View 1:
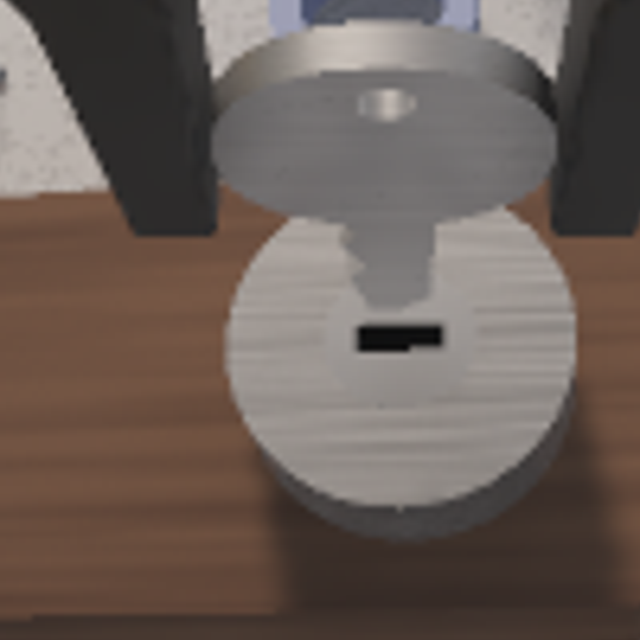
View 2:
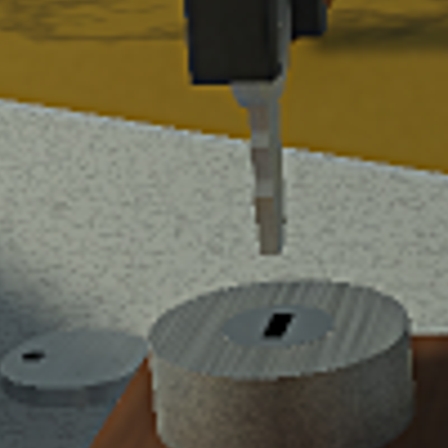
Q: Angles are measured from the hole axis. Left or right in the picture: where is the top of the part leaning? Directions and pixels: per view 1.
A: Right
